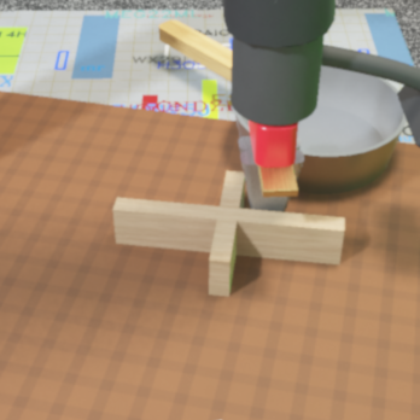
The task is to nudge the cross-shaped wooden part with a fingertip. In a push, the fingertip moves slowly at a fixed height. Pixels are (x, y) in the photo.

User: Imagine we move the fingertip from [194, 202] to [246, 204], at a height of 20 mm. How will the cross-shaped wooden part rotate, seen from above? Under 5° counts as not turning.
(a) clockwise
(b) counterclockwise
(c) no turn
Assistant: a
